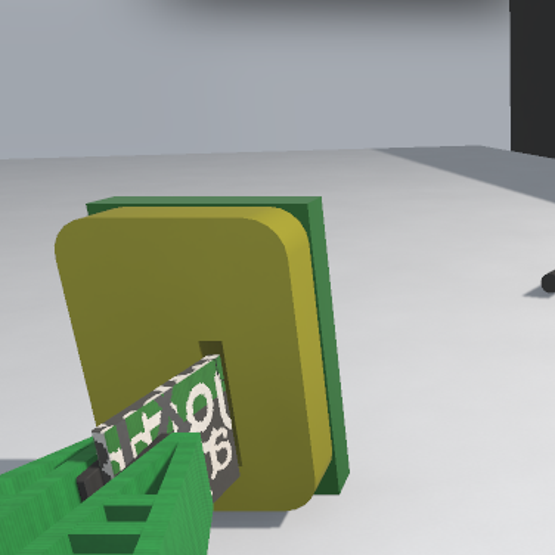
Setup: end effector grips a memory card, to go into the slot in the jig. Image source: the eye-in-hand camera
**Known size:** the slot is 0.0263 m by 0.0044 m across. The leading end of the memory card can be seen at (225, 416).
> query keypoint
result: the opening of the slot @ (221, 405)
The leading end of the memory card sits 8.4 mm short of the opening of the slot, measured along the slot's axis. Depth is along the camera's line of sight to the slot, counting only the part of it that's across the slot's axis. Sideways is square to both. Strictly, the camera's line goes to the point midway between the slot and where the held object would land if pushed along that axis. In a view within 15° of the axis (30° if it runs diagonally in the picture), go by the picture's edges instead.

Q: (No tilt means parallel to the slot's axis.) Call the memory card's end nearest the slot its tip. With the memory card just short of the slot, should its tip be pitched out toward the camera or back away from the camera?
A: Back away from the camera
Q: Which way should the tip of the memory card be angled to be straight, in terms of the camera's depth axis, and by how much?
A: Away from the camera, 5°
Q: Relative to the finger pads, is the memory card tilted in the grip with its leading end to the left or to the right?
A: Right
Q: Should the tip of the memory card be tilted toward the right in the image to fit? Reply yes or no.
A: no
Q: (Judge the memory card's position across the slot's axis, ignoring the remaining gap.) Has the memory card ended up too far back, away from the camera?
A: No
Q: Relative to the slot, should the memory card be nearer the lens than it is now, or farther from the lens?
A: Farther
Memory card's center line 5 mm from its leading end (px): (211, 428)
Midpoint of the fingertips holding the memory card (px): (158, 470)
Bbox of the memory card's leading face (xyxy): [209, 354, 240, 475]
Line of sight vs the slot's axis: 32°
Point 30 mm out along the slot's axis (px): (148, 481)
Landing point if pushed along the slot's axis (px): (241, 399)
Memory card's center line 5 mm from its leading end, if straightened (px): (214, 428)
